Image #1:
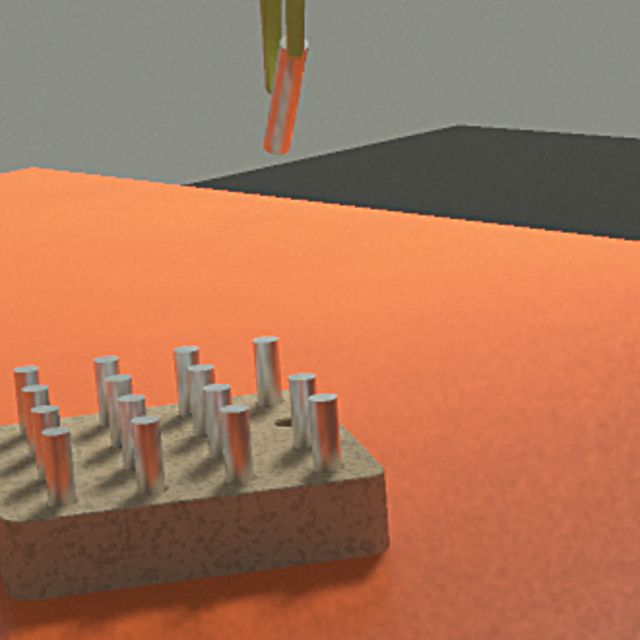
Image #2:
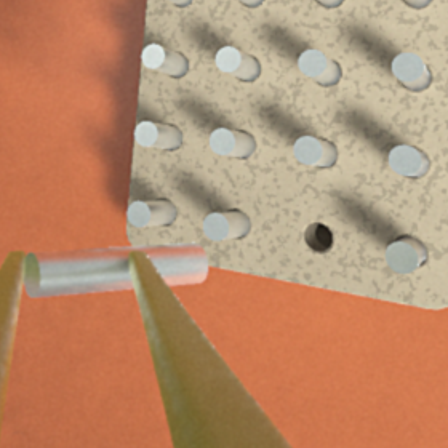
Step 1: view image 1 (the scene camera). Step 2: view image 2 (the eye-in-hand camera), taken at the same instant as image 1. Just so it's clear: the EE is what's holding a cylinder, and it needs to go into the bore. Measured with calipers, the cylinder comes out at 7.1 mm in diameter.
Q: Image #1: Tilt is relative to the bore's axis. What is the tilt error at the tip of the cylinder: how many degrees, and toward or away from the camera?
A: 31.5° away from the camera
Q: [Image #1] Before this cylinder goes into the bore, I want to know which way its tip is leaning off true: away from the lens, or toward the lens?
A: Away from the lens
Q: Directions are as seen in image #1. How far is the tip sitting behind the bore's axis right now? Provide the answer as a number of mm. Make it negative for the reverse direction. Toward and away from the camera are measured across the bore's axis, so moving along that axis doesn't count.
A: -6.1
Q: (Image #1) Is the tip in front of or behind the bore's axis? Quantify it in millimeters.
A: 6.1 mm in front
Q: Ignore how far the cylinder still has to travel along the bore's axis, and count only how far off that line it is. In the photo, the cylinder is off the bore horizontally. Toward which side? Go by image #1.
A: The right side
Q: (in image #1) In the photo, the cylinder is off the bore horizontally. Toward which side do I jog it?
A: The left side
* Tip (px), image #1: (276, 146)
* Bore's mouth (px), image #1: (288, 422)
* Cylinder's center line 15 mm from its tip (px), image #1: (284, 100)
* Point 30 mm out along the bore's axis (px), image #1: (279, 313)
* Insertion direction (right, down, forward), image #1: [0.10, 0.97, 0.22]
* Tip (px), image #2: (196, 262)
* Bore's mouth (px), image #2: (317, 237)
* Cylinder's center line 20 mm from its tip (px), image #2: (101, 269)
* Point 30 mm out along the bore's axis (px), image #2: (291, 244)
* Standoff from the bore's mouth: 75.7 mm
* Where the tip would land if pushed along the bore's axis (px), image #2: (293, 237)
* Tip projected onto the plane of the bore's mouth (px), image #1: (298, 427)
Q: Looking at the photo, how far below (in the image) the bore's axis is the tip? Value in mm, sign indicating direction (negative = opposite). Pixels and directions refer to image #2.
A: 0.4
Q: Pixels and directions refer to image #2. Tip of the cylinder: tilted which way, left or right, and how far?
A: 33.1° to the right
